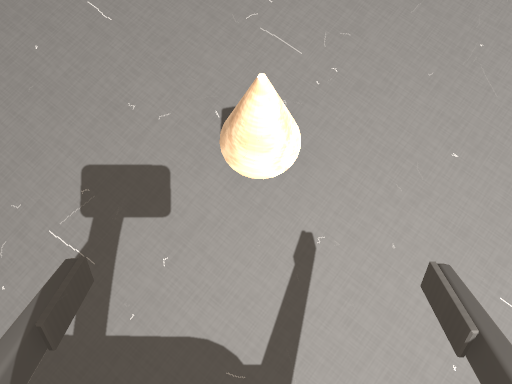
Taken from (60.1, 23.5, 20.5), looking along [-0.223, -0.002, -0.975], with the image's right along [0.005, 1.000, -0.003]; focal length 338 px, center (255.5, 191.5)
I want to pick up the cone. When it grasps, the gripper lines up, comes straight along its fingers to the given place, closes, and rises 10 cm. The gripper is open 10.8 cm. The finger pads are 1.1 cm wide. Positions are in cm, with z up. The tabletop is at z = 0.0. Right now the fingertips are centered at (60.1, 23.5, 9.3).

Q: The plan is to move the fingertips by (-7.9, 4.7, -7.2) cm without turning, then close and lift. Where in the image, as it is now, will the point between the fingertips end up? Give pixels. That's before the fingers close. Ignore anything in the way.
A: (336, 131)

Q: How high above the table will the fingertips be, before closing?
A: 2.0 cm

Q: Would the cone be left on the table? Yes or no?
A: Yes

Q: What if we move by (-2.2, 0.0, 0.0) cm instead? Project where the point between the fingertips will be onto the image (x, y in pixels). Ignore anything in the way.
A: (256, 204)

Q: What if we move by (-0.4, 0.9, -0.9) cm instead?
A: (282, 257)

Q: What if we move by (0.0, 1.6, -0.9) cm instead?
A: (303, 270)
